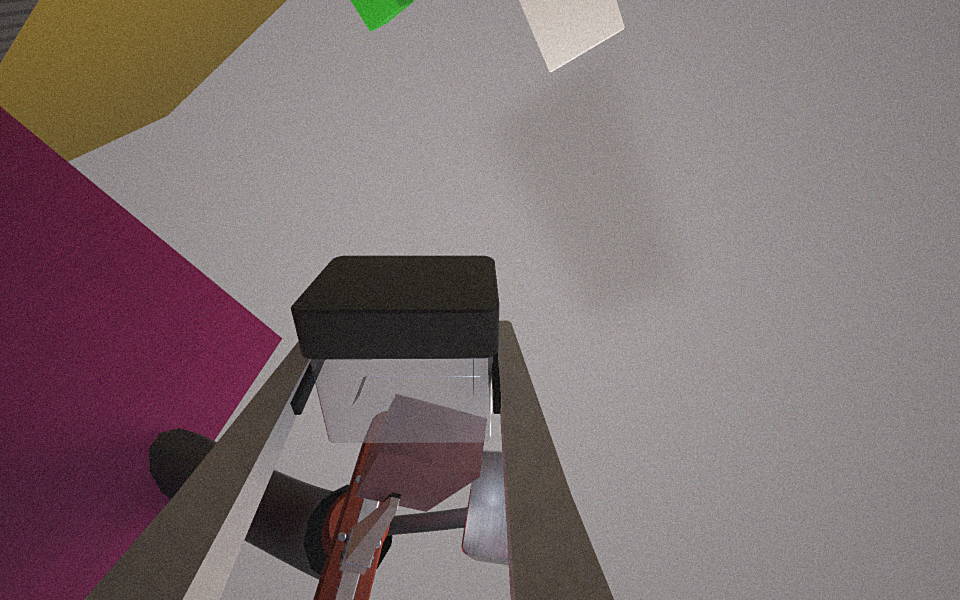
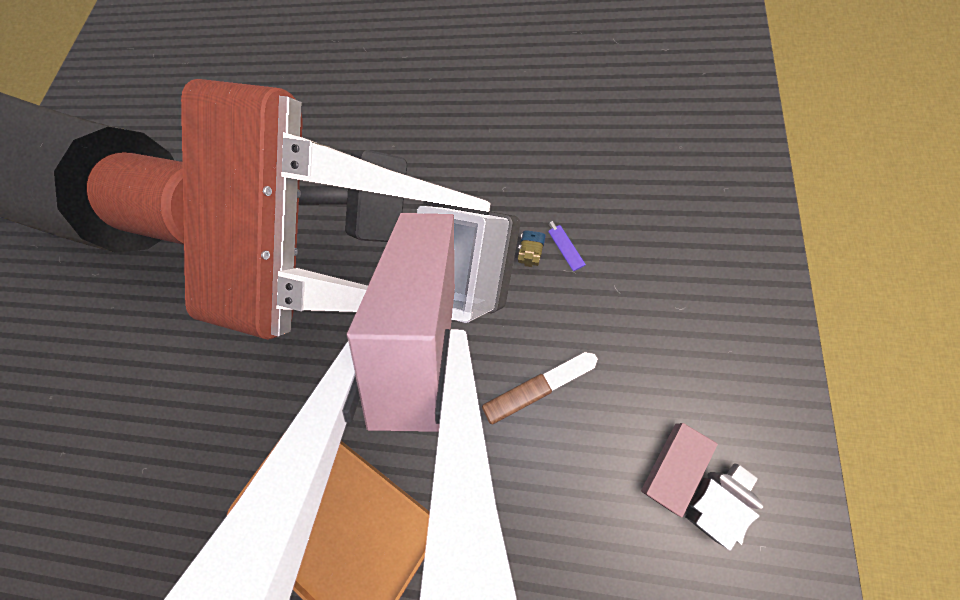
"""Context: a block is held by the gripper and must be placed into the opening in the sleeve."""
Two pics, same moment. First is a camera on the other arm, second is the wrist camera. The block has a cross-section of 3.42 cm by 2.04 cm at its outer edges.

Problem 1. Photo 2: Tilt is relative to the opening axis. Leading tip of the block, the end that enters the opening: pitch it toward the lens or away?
Toward the lens

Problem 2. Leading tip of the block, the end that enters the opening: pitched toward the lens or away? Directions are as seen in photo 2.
Away

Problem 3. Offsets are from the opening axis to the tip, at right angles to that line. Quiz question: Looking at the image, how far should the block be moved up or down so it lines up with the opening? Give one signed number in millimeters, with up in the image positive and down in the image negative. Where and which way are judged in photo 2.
-6 mm

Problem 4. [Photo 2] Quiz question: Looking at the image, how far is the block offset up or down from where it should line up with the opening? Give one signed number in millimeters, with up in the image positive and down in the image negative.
+6 mm

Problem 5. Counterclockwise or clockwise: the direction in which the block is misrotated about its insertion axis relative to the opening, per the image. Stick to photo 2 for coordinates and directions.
counterclockwise

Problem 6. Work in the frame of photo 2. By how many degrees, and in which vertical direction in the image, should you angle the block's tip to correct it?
27° down

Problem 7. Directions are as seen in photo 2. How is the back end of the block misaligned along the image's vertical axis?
Tilted down

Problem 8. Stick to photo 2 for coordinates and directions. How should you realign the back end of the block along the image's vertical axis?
Tilt it up

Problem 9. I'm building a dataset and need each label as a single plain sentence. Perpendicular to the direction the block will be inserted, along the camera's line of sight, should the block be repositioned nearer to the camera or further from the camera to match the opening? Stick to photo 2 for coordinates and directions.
It should be repositioned further from the camera.

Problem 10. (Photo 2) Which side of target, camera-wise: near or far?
Near.

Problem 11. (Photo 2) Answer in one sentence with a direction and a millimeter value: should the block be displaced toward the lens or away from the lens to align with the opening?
It should be displaced 2 mm away from the lens.
